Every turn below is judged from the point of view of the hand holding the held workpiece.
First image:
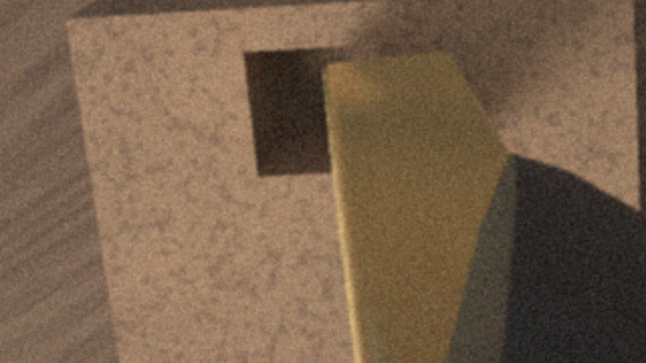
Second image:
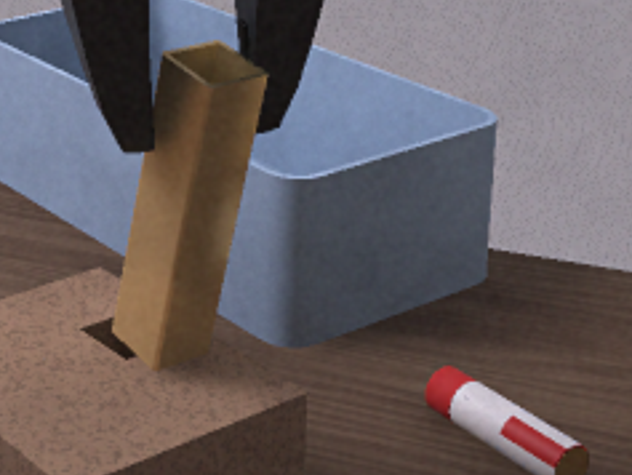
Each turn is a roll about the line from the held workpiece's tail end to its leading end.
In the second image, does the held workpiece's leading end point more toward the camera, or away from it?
away
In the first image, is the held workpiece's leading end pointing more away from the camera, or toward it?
away
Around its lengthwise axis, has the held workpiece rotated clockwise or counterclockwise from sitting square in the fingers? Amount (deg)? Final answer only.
22° counterclockwise
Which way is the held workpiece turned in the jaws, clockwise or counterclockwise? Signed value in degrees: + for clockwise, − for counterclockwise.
-22
